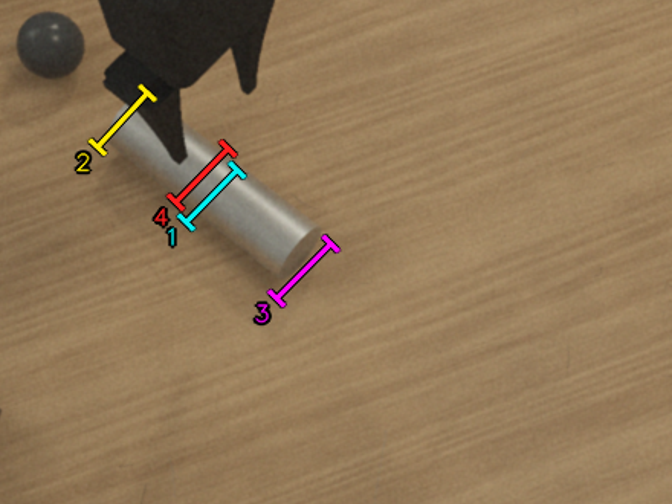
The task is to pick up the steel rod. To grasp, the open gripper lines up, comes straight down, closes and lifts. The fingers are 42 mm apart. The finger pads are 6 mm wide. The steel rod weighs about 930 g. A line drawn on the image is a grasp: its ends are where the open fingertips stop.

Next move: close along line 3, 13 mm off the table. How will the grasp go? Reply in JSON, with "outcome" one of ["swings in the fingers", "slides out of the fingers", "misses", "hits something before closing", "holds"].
{"outcome": "misses"}
